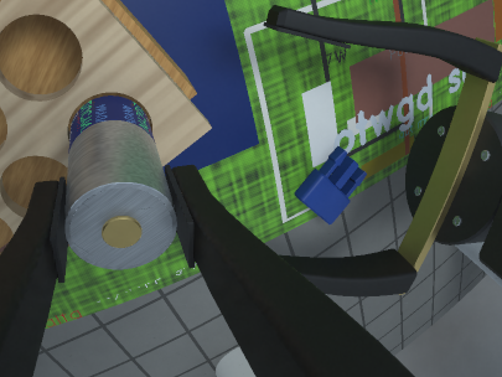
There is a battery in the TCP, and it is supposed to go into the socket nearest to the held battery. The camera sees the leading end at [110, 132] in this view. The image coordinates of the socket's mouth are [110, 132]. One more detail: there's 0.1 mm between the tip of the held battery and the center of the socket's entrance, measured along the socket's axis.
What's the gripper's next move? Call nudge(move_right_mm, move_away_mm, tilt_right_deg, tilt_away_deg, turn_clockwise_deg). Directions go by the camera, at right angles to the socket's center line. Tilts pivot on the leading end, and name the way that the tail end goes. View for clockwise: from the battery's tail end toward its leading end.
nudge(0.0, 0.0, 0, 0, 0)
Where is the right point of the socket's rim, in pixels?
[152, 127]
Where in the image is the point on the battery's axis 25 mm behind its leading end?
[114, 172]
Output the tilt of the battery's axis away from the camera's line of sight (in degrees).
27°
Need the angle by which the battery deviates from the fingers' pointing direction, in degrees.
9°
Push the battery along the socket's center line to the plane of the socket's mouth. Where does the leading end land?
[110, 132]
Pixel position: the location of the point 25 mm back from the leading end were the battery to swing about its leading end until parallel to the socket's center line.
[114, 172]
